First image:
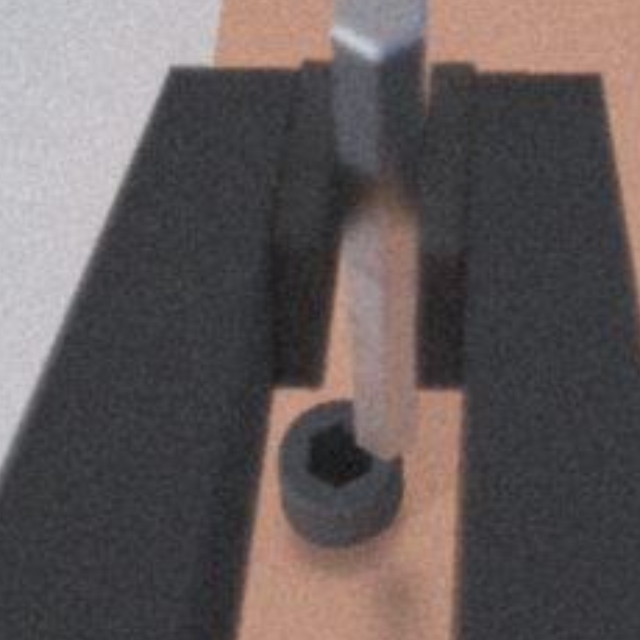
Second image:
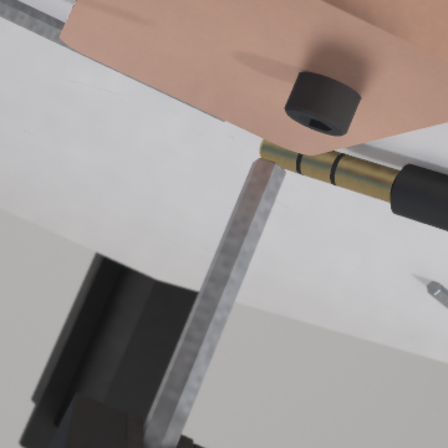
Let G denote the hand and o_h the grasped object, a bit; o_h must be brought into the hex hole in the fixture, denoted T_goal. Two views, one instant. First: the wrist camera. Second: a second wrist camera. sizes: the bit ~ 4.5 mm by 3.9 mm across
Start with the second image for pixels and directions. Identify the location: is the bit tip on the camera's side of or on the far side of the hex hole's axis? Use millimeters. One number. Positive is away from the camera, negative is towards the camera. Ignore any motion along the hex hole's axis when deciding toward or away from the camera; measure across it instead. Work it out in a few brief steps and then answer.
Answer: The second image: tip at (270, 165), hex hole at (314, 123)
The first image: tip at (387, 427), hex hole at (339, 454)
Let g be the gap along the axis, d the offset away from the second image's camera, and s the offset to the right in the second image
s ≈ -3.0 mm
In the second image it looks 6.9 mm out along the axis: 0.98 g + 0.21 d = 6.9
In the first image it looks 1.2 mm out along the axis: 0.44 g + 0.9 d - 0.07 s = 1.2
Solving: g = 7.6 mm, d = -2.6 mm
Final answer: -2.6

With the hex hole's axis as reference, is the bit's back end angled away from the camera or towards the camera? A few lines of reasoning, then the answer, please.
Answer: If it were straight, the bit would be seen about 80° from end-on
It's seen about 71° from end-on
Its back end leans 80 - 71 = 9° towards the camera, so its tip points away from the camera
Final answer: towards

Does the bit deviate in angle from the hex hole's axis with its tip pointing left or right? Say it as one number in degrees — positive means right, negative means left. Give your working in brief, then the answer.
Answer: Tip at (270, 165)
30 mm back along its center line: (178, 390)
If it were straight, that would be at (174, 391)
The difference has a component of 3.6 px right
At about 8.49 px/mm, that's 3.6 / 8.49 = 0.4 mm
Its back end leans asin(0.4 / 30) = 1° that way, so its tip points left
Final answer: -1

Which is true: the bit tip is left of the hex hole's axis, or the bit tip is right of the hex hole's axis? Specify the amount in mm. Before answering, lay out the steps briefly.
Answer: Tip at (270, 165), hex hole at (314, 123)
Gap along the axis ≈ 7.7 mm
Pushed straight in, it lands at (293, 110)
Its miss has a component of 24.1 px left
Scale that way ≈ 7.95 px/mm
Offset = 24.1 / 7.95 = 3.0 mm
Final answer: left, 3.0 mm

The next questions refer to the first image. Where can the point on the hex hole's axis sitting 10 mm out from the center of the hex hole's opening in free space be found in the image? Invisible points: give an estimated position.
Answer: (333, 384)

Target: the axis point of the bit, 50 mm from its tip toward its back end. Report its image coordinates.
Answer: (381, 101)

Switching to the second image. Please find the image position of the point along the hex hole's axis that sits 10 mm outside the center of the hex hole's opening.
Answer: (284, 194)

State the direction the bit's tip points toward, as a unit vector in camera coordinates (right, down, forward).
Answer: [0.39, -0.86, 0.32]

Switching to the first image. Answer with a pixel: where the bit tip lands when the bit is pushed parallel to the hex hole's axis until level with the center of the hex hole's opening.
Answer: (390, 480)
